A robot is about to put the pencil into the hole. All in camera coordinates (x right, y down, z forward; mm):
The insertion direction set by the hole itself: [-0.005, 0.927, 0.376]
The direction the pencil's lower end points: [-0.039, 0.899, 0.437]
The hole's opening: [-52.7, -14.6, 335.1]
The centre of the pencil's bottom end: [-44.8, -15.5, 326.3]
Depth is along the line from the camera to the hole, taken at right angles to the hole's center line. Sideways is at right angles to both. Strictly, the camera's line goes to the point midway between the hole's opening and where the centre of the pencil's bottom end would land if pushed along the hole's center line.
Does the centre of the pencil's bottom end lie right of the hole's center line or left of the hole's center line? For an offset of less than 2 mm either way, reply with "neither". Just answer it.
Right

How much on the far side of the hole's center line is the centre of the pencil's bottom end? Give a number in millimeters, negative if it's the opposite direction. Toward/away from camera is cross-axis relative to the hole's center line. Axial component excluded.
-8.9

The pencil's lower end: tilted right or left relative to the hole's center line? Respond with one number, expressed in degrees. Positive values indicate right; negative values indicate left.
-1.3

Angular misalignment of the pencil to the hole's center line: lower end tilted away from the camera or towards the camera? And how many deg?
4.1° away
